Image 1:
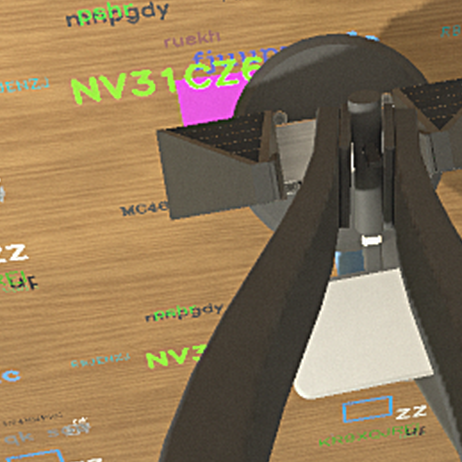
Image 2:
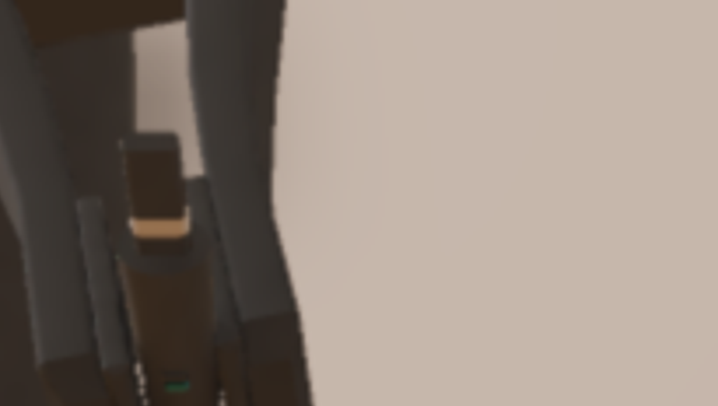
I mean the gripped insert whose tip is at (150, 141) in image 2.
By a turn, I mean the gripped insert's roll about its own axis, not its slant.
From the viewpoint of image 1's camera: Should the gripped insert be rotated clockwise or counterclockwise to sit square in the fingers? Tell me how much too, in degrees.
clockwise, 11°
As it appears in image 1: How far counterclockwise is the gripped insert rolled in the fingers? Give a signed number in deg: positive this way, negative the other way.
11
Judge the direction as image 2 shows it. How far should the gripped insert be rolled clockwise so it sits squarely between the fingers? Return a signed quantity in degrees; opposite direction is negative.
-11
